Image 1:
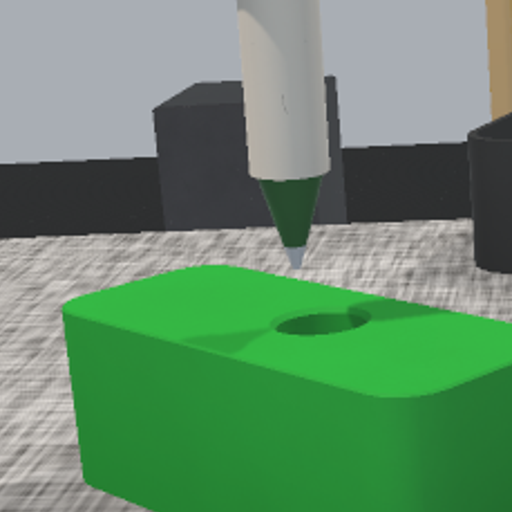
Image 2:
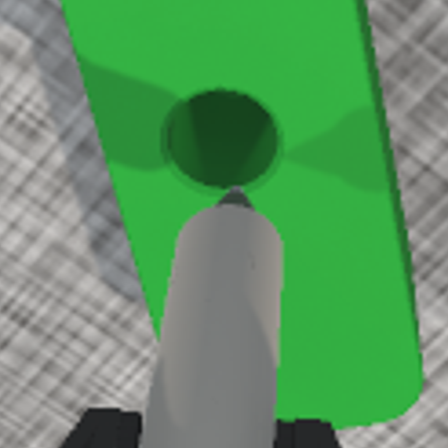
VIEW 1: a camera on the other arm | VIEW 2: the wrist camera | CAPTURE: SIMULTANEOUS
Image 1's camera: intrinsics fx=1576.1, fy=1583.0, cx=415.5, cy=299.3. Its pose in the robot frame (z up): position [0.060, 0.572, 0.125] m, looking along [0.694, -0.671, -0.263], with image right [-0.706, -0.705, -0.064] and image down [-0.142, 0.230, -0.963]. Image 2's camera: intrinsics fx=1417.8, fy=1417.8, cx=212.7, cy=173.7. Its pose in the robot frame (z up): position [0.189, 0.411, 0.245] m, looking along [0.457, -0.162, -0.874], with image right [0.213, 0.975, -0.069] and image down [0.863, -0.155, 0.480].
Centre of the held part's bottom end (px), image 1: x=296, y=268
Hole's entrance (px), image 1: x=320, y=320
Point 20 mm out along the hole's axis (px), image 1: x=312, y=222
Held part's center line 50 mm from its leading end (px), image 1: x=279, y=13
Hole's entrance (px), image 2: x=222, y=143
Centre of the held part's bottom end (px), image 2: x=236, y=189
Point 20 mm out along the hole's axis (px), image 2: x=213, y=204
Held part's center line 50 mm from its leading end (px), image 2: x=215, y=371
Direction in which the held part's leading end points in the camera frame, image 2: [0.07, -0.45, 0.89]
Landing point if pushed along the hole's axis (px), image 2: x=240, y=158
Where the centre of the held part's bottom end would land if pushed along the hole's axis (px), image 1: x=301, y=320

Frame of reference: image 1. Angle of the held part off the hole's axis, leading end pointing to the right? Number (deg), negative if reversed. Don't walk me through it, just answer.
-1.0

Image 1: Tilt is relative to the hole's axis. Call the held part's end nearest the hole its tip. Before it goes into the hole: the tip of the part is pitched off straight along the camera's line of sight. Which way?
Away from the lens

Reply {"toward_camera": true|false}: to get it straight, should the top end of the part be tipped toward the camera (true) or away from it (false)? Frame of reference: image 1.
{"toward_camera": false}
